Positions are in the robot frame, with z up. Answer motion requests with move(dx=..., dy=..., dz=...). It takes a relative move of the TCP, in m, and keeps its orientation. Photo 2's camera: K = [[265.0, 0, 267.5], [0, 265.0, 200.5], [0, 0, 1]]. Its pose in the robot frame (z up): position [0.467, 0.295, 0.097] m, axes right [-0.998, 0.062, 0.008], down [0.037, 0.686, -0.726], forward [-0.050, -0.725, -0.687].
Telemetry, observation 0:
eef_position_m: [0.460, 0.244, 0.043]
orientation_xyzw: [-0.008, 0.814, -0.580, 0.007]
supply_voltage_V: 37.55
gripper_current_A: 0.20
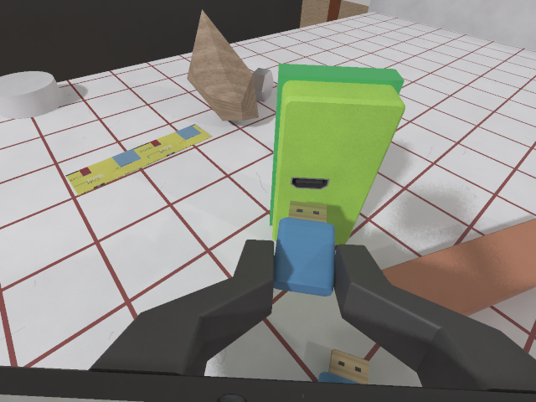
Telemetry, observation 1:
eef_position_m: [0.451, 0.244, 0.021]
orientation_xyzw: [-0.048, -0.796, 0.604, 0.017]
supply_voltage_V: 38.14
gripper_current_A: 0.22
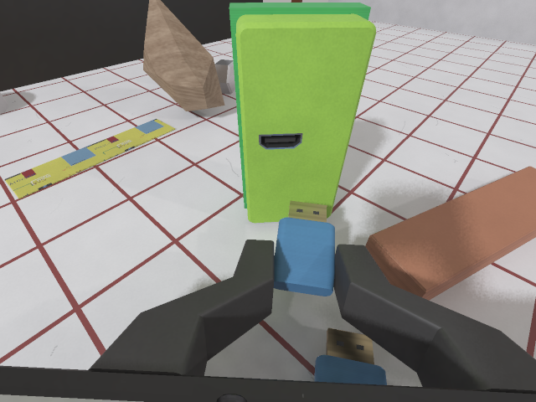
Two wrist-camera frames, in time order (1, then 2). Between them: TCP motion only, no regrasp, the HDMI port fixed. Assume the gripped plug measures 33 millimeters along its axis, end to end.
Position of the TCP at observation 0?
[0.460, 0.244, 0.043]

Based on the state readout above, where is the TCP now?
[0.451, 0.244, 0.021]
